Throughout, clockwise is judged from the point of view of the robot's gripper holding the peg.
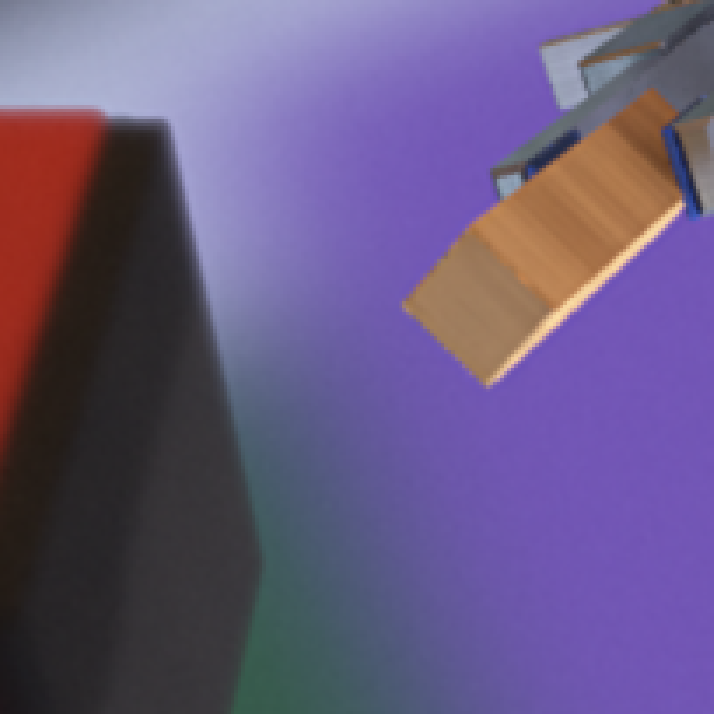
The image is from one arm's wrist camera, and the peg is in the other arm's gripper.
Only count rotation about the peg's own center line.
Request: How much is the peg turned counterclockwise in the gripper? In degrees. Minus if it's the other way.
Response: -32
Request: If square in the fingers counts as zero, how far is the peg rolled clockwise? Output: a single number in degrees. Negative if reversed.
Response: 32
